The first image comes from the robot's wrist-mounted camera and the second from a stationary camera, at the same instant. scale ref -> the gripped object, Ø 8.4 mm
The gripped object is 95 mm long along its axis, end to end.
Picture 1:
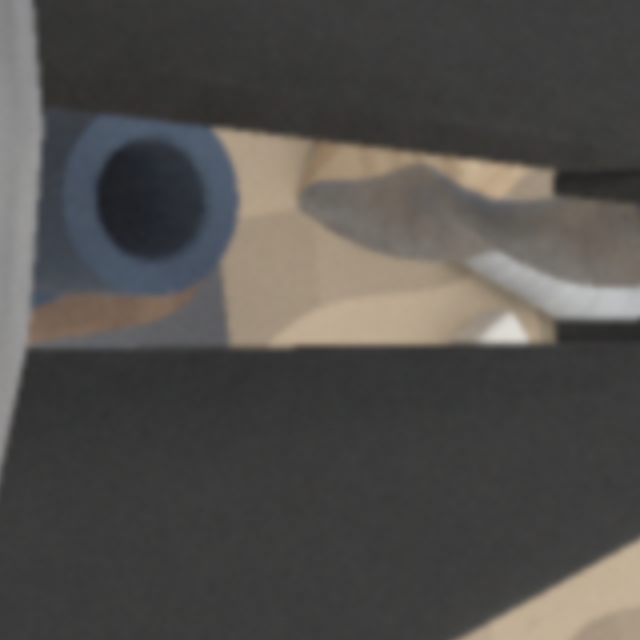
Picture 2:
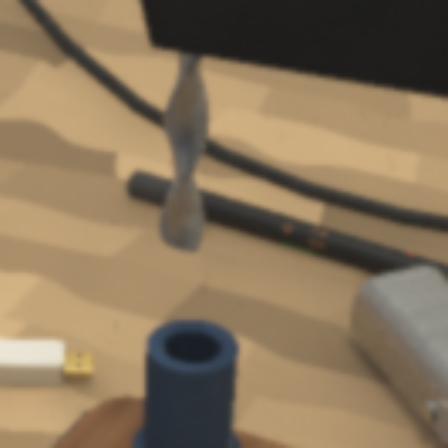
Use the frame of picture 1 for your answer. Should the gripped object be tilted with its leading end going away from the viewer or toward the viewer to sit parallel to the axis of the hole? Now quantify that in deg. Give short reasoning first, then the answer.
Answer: Leading end at (335, 200)
30 mm back along its center line: (588, 233)
If it were straight, that would be at (574, 198)
The difference has a component of 15.4 px away from the viewer
At about 9.45 px/mm, that's 15.4 / 9.45 = 1.6 mm
Its rear end leans asin(1.6 / 30) = 3° that way, so its leading end points toward the viewer
Answer: Away, 3°
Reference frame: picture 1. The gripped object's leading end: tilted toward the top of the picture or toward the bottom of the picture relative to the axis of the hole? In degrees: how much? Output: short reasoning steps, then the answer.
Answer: Leading end at (335, 200)
30 mm back along its center line: (588, 233)
If it were straight, that would be at (574, 198)
The difference has a component of 34.9 px toward the bottom of the picture
At about 12.79 px/mm, that's 34.9 / 12.79 = 2.7 mm
Its rear end leans asin(2.7 / 30) = 5° that way, so its leading end points toward the top of the picture
Answer: Up, 5°
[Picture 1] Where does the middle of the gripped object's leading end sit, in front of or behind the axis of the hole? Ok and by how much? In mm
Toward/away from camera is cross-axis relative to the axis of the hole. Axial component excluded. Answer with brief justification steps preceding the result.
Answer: Picture 1: leading end at (335, 200), hole at (154, 198)
Picture 2: leading end at (180, 245), hole at (192, 345)
Let g be the gap along the axis, d the offset away from picture 1's camera, and s the offset downward in picture 1
s ≈ 0.3 mm
In picture 1 it looks 14.7 mm out along the axis: 0.54 g + 0.84 d = 14.7
In picture 2 it looks 18.7 mm out along the axis: 0.82 g + 0.29 d + 0.49 s = 18.7
Solving: g = 21.3 mm, d = 3.8 mm
Answer: Behind, 3.8 mm
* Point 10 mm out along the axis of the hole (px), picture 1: (218, 197)
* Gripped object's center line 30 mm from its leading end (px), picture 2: (187, 94)
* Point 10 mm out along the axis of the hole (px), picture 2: (194, 302)
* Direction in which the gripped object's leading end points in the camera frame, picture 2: [-0.05, 0.85, 0.53]
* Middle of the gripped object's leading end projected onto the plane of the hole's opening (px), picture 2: (175, 337)
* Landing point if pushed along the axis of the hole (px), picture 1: (193, 201)
